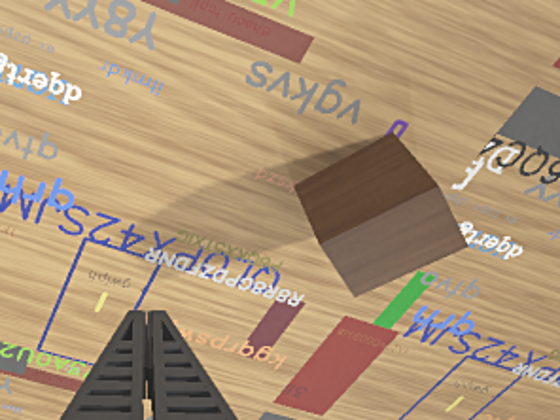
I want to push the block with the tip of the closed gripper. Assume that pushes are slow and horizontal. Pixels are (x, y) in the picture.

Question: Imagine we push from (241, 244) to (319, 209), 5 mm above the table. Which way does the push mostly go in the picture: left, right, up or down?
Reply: right

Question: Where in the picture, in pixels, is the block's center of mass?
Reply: (374, 213)

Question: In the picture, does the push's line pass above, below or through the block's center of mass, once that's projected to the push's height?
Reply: Through it

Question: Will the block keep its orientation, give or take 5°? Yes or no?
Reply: Yes
